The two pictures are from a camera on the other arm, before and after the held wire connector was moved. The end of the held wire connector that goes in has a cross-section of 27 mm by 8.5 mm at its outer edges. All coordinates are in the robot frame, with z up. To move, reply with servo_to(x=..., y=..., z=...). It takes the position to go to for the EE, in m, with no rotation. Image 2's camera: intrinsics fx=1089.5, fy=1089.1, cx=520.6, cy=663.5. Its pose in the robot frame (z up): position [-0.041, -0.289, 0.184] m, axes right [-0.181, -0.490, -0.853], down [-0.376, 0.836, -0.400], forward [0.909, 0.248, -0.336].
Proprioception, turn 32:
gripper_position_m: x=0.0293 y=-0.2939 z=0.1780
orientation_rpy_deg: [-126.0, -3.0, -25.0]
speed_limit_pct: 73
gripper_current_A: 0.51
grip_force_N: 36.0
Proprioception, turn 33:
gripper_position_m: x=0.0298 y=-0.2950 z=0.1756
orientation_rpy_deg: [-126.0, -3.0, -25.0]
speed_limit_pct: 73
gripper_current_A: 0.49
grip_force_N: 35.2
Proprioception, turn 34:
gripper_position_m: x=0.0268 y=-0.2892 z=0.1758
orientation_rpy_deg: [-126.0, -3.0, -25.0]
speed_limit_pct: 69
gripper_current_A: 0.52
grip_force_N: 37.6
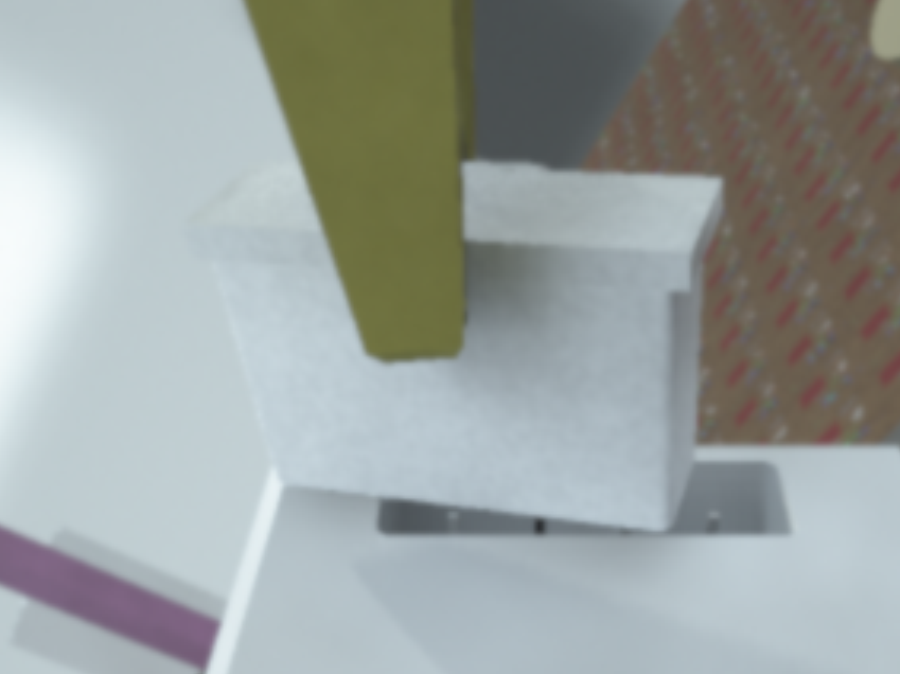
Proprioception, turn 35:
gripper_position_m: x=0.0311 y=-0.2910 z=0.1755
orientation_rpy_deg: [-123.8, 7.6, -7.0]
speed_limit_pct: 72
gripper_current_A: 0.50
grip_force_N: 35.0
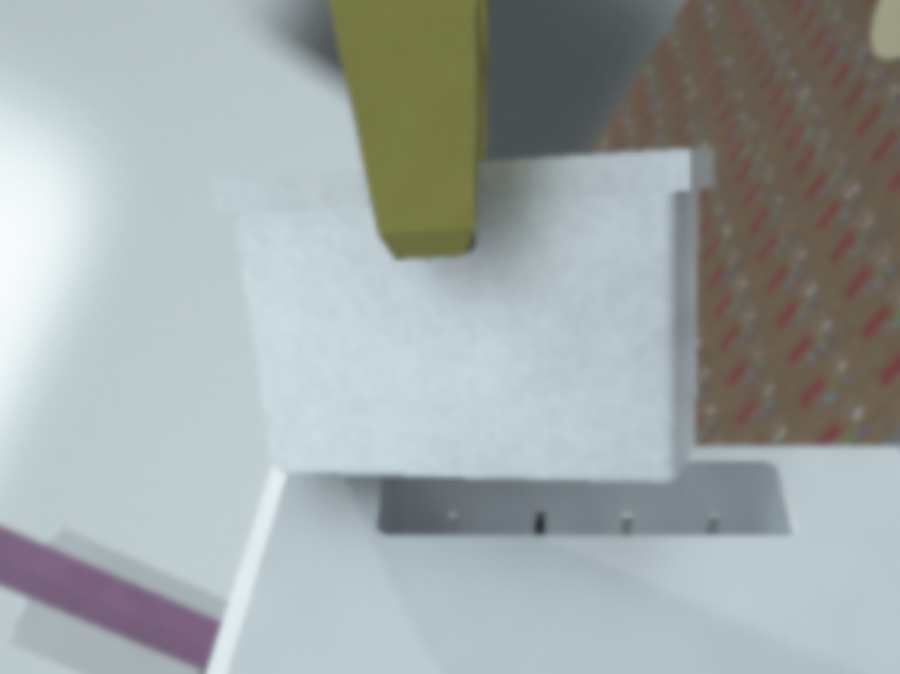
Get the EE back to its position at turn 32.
servo_to(x=0.0293, y=-0.2939, z=0.1780)

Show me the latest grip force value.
35.0 N
